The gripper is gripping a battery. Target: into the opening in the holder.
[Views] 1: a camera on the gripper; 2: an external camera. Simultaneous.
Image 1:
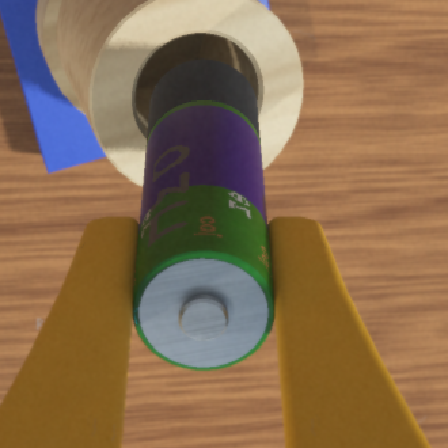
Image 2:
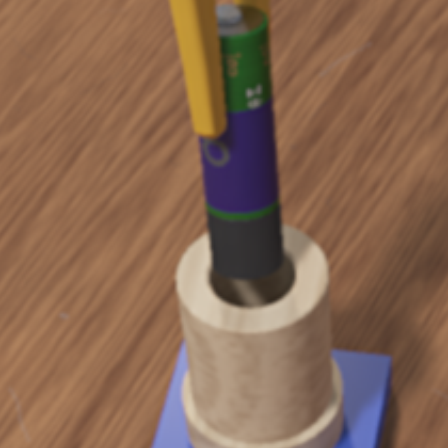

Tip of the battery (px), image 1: [203, 108]
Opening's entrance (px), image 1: [198, 96]
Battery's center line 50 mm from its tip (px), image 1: [203, 314]
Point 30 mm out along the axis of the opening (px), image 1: [256, 171]
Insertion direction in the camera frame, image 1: [-0.22, -0.39, 0.89]
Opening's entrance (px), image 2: [252, 273]
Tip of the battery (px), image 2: [247, 261]
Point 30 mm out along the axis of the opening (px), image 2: [242, 160]
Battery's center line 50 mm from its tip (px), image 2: [227, 19]
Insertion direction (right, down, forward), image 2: [0.02, 0.62, 0.79]
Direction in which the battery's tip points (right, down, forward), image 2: [0.04, 0.79, 0.61]
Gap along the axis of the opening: 3.2 mm
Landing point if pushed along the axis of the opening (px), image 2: [248, 272]
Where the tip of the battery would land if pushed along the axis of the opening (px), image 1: [198, 101]
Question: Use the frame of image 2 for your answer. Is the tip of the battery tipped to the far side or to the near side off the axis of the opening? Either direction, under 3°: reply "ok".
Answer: Near side
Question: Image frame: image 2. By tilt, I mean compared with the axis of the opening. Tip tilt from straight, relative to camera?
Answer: 14.4° toward the camera.
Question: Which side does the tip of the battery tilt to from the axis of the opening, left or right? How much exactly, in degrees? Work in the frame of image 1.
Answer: Right, 12.8°
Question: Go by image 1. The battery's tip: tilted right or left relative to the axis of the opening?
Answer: Right
